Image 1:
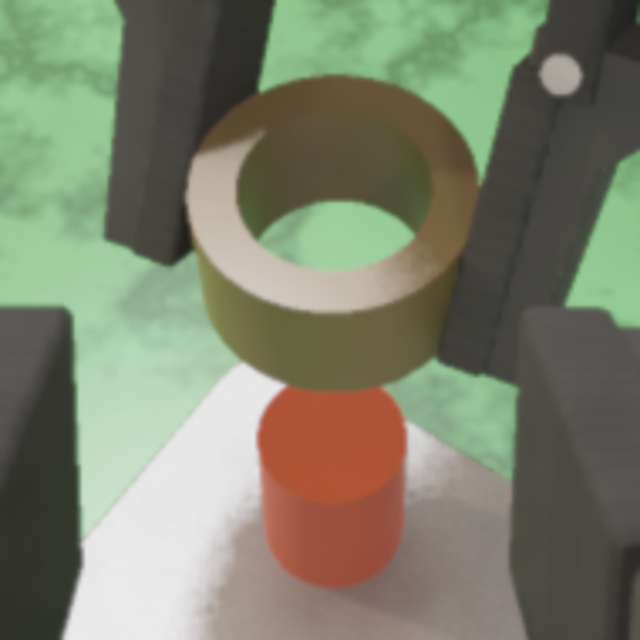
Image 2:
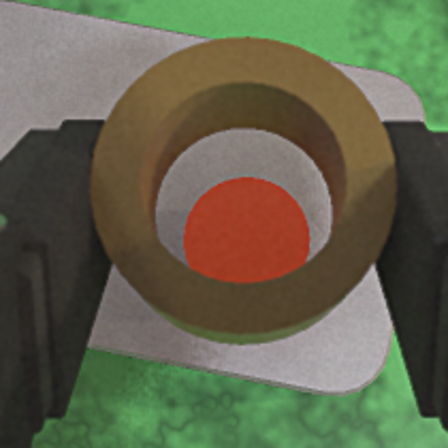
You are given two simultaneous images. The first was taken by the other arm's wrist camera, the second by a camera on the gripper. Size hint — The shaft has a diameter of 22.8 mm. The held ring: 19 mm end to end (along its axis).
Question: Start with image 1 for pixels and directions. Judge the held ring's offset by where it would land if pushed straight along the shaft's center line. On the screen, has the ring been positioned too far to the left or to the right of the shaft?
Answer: It has been positioned too far to the right.
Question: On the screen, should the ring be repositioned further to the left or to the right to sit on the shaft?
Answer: It should be repositioned further to the left.
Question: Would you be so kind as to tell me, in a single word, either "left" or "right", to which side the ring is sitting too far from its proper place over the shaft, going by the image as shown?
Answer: right
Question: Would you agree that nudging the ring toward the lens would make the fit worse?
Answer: No
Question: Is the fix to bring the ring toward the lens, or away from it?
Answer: Toward the lens, 2.3 mm.
